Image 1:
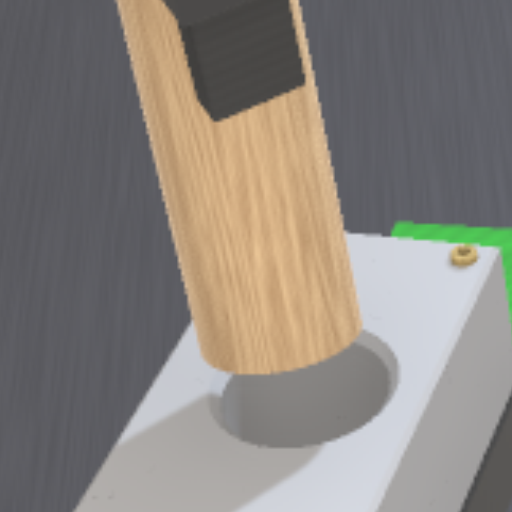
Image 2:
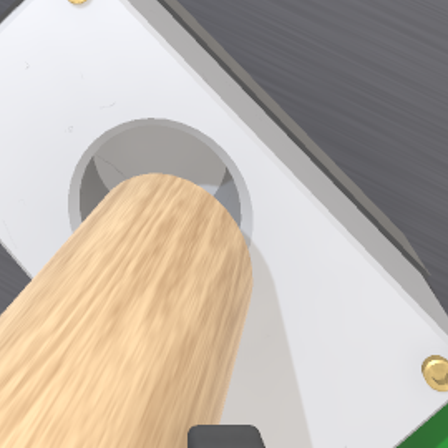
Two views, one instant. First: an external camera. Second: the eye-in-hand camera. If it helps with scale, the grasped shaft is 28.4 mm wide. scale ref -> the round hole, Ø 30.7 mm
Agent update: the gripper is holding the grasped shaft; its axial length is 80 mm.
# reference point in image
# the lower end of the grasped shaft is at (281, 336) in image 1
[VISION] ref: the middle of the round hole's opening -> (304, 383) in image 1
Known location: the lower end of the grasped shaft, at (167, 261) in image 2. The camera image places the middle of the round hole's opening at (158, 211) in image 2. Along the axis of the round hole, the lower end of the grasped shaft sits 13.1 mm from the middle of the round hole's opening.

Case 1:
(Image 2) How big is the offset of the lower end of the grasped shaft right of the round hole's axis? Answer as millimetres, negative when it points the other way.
1
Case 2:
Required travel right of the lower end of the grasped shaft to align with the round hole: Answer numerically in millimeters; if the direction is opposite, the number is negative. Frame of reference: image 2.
-1
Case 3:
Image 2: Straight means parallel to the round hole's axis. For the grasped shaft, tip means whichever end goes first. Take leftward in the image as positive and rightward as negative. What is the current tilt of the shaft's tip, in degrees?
-13°
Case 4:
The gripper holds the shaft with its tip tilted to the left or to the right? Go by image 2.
The tip is tilted to the right.
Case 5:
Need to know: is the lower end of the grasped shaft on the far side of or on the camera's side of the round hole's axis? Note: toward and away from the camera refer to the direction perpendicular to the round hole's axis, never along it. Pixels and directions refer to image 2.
far side
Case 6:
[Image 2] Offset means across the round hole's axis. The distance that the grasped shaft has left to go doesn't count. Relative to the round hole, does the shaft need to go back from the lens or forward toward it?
Forward toward the lens, 2 mm.
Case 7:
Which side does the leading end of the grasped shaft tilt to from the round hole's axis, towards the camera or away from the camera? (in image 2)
away
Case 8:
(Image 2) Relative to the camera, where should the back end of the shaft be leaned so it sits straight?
Away from the camera
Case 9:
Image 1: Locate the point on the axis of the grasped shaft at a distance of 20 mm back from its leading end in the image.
(259, 232)
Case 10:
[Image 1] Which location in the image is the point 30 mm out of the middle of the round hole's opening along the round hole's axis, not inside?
(273, 250)
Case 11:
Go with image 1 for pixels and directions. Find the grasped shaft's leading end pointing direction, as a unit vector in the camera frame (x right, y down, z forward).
[0.10, 0.88, 0.47]
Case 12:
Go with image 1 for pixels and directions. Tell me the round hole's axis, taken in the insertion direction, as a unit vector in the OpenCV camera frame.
[0.04, 0.75, 0.66]
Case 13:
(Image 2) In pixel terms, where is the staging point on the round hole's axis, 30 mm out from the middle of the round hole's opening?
(158, 301)
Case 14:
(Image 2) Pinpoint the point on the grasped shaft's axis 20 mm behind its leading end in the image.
(138, 315)
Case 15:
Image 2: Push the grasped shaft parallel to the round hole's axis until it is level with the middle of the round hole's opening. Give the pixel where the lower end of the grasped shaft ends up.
(166, 225)
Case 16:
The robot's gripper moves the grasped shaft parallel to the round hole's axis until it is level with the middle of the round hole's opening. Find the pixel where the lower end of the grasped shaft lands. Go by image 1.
(295, 393)
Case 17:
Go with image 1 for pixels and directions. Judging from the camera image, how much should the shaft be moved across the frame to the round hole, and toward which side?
2 mm toward the right
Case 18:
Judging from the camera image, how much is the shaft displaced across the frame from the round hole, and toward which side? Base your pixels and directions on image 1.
2 mm toward the left
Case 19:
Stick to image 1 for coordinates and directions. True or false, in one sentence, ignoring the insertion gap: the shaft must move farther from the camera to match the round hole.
True, it must move farther from the camera.
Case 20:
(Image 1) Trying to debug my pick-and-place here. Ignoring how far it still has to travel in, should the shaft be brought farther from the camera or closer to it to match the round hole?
Farther
